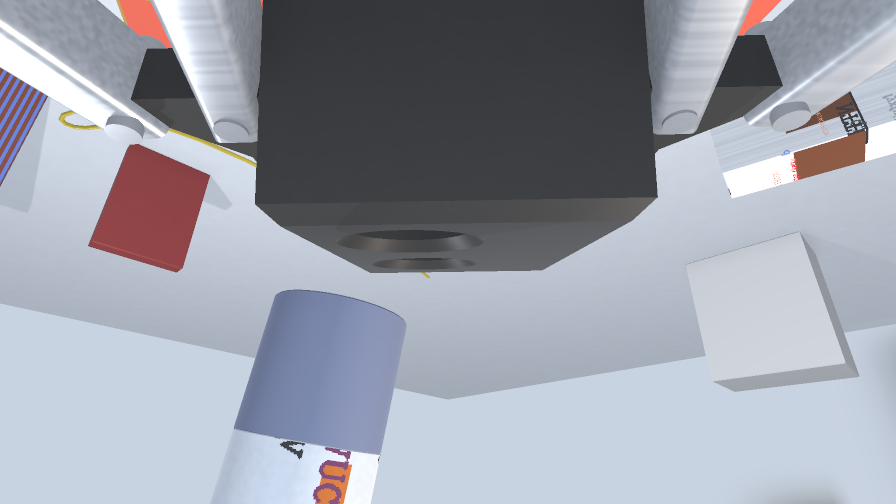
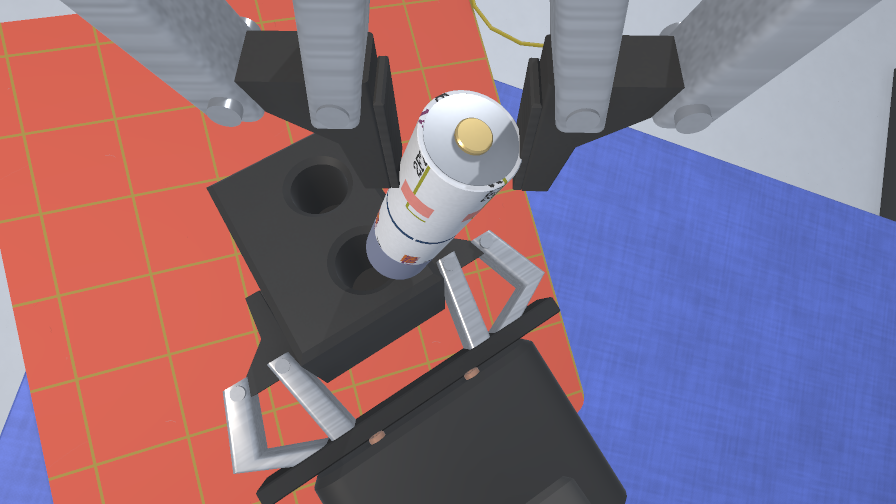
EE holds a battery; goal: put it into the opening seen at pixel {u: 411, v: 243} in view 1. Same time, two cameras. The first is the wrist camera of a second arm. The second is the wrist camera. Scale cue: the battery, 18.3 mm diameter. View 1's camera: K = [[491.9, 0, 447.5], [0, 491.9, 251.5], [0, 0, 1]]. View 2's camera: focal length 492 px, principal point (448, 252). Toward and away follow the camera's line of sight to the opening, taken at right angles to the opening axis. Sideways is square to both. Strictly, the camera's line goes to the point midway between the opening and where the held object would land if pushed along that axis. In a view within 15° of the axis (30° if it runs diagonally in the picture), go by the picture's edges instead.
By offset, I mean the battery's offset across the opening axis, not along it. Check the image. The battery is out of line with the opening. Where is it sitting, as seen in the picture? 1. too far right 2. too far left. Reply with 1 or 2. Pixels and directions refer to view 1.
2
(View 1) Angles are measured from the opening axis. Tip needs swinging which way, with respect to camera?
Toward the camera.
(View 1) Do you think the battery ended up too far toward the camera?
Yes
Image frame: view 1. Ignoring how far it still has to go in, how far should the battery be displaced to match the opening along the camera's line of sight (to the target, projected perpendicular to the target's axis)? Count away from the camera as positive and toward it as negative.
+5.5 mm
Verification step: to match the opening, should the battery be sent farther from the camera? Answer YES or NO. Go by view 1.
YES
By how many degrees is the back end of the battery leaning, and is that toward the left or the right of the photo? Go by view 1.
12°, toward the left.
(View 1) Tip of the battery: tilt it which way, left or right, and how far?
12° to the left
